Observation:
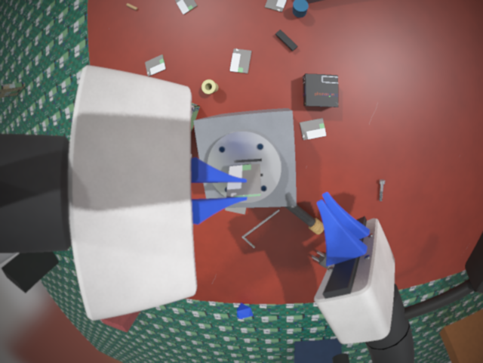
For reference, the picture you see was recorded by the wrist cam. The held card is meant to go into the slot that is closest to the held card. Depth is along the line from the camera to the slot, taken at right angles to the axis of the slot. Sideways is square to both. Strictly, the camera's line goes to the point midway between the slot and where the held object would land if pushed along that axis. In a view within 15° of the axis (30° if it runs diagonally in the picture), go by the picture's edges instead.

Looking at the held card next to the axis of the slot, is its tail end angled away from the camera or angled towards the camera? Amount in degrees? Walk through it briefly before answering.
Leading end at (244, 165)
30 mm back along its center line: (243, 194)
If it were straight, that would be at (237, 178)
The difference has a component of 12.2 px away from the camera
At about 1.35 px/mm, that's 12.2 / 1.35 = 9.0 mm
Its tail end leans asin(9.0 / 30) = 17° that way, so its leading end points towards the camera
So: 17° away
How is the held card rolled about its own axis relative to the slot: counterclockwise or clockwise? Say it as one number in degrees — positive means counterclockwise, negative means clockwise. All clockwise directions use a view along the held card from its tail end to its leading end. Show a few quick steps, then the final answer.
Across its leading end, its midline runs from (230, 167) to (259, 164)
Matched to the slot, that would run from (230, 167) to (259, 164)
So it's rolled about 0°
So: 0
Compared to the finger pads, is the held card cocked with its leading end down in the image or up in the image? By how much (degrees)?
46° up
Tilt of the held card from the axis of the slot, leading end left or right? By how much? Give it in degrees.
17° left
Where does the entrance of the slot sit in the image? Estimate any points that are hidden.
(247, 160)
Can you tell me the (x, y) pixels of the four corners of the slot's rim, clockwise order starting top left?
(233, 160), (261, 158), (261, 161), (233, 163)
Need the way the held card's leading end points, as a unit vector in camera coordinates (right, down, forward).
[0.04, -0.70, 0.71]
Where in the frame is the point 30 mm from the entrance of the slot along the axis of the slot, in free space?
(241, 171)
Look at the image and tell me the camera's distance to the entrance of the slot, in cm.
18.8 cm
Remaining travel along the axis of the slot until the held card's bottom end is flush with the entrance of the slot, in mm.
Unclear at this size: about 7 to 27 mm. A closer look would settle it.
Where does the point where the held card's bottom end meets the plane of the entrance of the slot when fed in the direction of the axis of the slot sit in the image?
(247, 160)
